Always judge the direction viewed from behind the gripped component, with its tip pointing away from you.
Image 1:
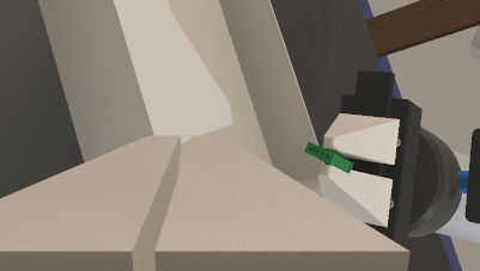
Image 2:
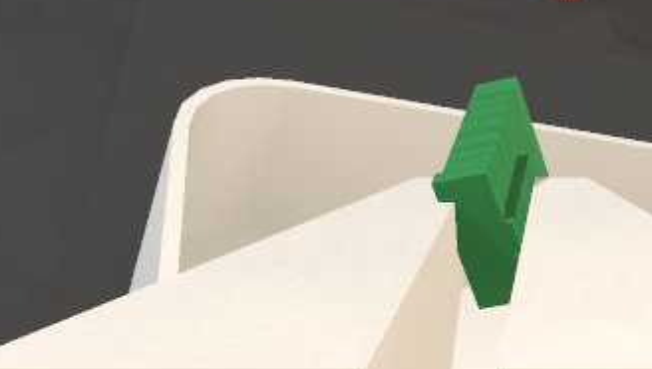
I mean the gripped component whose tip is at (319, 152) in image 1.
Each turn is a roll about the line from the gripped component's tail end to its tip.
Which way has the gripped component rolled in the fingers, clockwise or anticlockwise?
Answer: Anticlockwise
